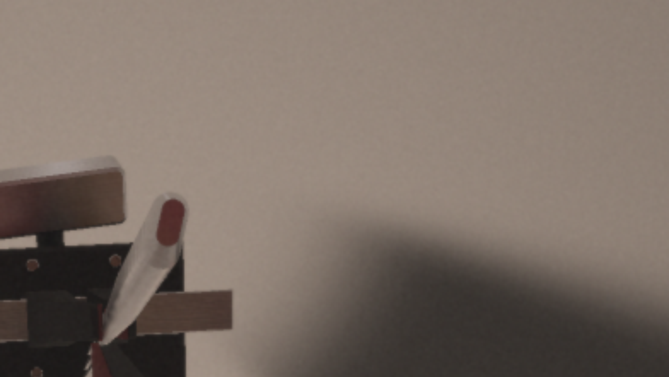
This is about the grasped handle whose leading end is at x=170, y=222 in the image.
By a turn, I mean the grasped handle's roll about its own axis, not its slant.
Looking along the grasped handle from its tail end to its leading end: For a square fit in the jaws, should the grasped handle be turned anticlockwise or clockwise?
Clockwise
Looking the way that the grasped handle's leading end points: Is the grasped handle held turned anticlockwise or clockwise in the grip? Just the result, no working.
Anticlockwise
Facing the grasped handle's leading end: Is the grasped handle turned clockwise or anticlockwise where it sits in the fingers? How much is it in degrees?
16° clockwise
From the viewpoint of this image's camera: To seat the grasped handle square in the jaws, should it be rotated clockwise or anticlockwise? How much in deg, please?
16° anticlockwise
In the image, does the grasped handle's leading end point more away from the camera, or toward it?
Toward
